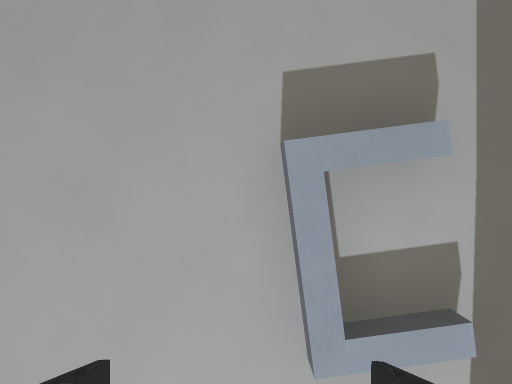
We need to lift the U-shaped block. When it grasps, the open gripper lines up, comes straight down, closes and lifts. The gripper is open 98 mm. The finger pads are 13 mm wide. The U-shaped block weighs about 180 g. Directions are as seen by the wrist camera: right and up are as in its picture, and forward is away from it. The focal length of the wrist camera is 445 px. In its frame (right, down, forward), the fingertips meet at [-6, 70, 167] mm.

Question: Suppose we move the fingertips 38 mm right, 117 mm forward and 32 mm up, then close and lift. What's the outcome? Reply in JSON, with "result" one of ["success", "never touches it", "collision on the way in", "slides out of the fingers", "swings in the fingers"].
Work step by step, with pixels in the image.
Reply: Open fingertips: [229, 249] and [382, 251]
Their height above the table: 15 mm
Way in: clear.
The fingers overlap it by 16 mm from their tips.
Width at the pads: 23 mm
Once gripped, the pads press on it about 5° from head-on.
Weight: about 180 g
Center of mass: [353, 249], 26 mm horizontally from the middle of where it's gripped
The pads can hold that.
Answer: {"result": "success"}
